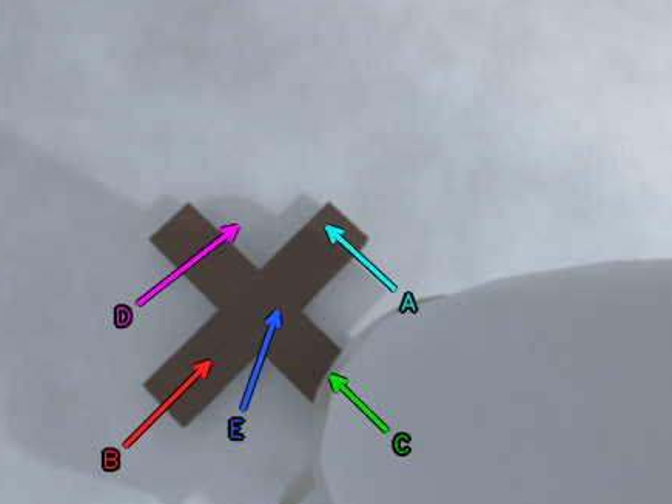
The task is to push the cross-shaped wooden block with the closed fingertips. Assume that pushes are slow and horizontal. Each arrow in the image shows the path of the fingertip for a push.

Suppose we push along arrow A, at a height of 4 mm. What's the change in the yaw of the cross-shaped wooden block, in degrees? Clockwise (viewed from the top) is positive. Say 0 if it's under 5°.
-22
